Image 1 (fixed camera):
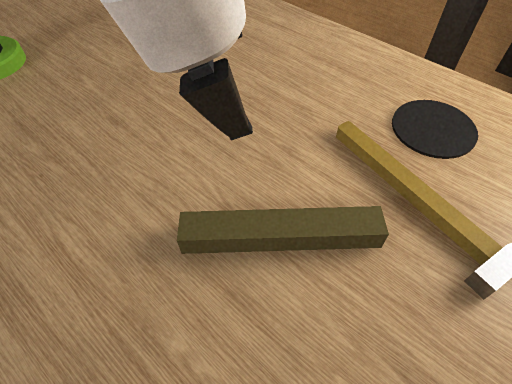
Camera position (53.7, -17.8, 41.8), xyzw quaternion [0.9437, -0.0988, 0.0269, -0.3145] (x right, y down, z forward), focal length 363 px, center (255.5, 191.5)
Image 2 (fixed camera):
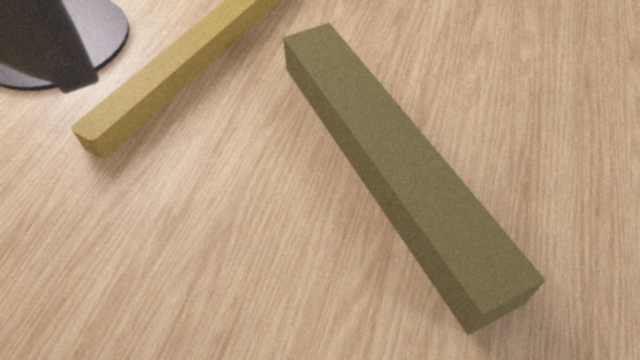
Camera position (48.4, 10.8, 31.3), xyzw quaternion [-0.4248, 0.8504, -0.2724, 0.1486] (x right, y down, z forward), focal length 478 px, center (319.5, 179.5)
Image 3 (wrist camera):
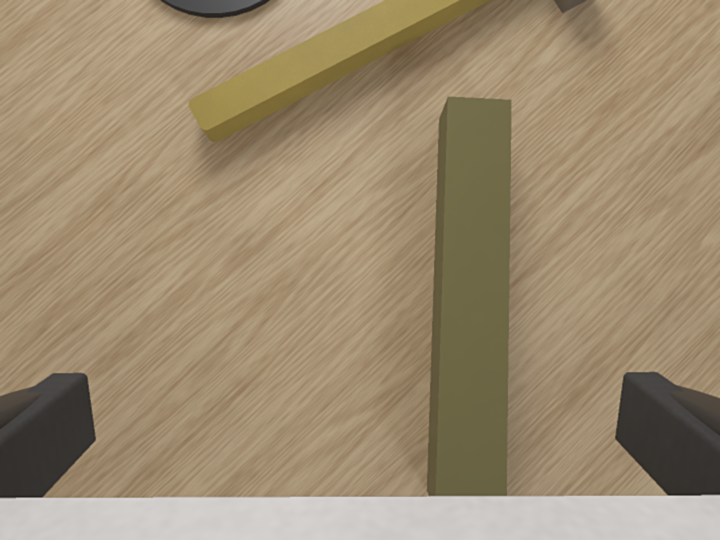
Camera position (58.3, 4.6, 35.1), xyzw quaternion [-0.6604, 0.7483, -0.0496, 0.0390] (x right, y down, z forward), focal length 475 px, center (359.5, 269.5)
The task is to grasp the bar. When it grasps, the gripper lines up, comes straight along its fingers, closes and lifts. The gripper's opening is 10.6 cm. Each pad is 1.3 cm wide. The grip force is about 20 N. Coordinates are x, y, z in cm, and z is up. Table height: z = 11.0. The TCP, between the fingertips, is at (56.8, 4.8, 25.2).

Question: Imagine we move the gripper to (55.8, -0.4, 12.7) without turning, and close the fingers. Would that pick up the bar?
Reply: Yes.

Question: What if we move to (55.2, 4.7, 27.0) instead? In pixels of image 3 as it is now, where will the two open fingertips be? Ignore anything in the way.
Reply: (40, 528) and (700, 526)

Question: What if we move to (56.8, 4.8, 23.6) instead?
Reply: (130, 395) and (578, 394)

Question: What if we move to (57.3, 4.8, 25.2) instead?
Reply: (91, 382) and (613, 381)
